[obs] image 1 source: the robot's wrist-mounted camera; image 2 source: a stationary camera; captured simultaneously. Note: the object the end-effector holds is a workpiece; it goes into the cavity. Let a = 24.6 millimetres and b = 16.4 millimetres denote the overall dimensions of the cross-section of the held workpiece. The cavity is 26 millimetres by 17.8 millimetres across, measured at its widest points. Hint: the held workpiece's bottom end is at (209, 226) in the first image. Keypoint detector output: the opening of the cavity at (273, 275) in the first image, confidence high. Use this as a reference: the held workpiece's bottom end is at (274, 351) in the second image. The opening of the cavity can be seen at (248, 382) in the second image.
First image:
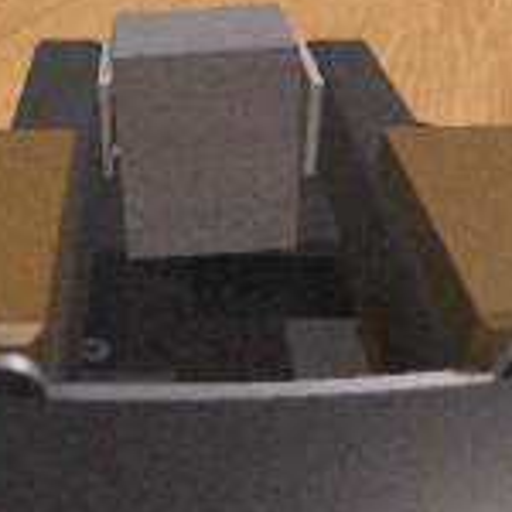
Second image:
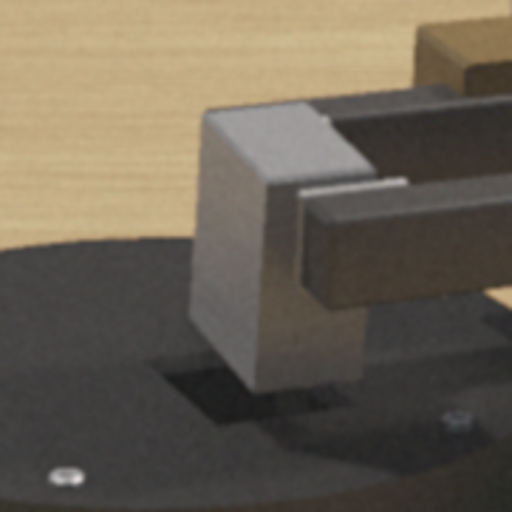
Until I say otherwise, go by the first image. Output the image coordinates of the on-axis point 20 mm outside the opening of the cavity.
(291, 166)
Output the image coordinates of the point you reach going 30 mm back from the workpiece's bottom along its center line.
(202, 44)
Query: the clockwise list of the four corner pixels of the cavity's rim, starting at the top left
(189, 241), (341, 246), (363, 310), (194, 307)
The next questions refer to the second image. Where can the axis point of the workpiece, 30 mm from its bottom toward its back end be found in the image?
(286, 157)
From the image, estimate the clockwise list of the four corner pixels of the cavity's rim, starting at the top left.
(159, 362), (270, 347), (339, 403), (224, 420)
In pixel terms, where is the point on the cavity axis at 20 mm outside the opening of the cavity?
(248, 251)
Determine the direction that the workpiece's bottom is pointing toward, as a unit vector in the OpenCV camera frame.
[-0.05, 0.92, 0.39]
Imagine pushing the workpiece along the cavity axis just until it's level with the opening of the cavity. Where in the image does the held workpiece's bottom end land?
(273, 407)
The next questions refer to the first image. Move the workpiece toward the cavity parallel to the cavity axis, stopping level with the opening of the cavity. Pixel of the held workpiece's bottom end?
(204, 271)
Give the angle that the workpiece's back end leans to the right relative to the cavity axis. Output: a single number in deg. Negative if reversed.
-7.3
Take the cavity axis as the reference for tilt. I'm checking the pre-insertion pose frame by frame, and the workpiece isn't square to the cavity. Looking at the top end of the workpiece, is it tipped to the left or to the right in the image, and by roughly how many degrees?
To the left, about 7.3°
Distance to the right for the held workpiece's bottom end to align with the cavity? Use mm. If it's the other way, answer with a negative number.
11
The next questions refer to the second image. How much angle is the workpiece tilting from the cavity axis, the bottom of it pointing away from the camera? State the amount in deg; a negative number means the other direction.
6.8
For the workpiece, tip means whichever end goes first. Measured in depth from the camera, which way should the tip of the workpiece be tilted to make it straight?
Toward the camera
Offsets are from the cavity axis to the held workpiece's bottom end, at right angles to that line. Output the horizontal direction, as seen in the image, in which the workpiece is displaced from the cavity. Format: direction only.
right
